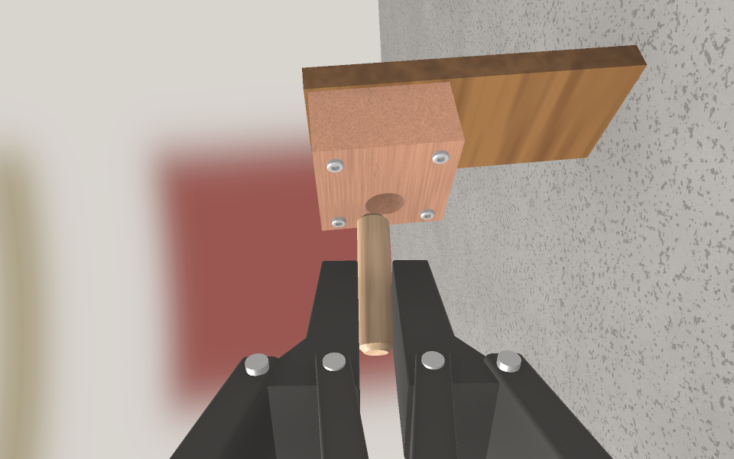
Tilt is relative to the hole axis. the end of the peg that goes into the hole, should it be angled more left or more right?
left
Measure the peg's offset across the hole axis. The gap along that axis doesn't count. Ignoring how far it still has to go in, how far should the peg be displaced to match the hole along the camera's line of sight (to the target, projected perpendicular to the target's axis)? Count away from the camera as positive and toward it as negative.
-2.8 mm
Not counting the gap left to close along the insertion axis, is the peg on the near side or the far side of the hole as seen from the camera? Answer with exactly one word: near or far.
far
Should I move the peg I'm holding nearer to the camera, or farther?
I should move it nearer.
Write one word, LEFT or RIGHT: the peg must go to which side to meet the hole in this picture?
RIGHT
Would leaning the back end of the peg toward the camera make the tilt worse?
No
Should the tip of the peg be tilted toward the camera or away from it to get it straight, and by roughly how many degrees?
Away from the camera, 1.9°
